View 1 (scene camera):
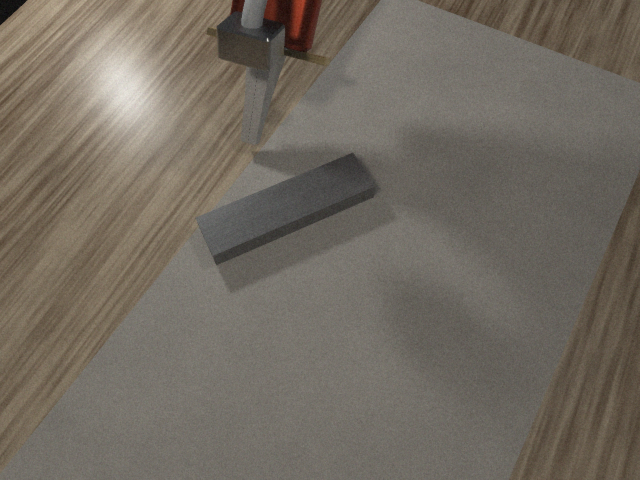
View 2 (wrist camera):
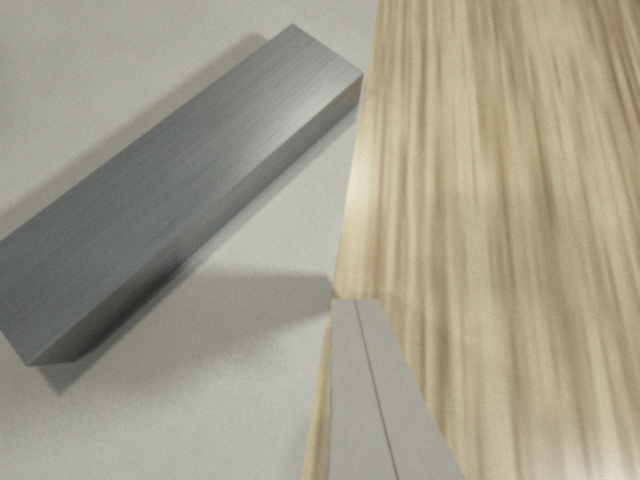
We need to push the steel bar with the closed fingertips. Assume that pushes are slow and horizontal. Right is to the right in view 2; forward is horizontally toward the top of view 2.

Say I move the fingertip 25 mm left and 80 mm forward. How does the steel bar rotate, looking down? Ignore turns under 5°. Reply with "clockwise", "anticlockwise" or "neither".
anticlockwise
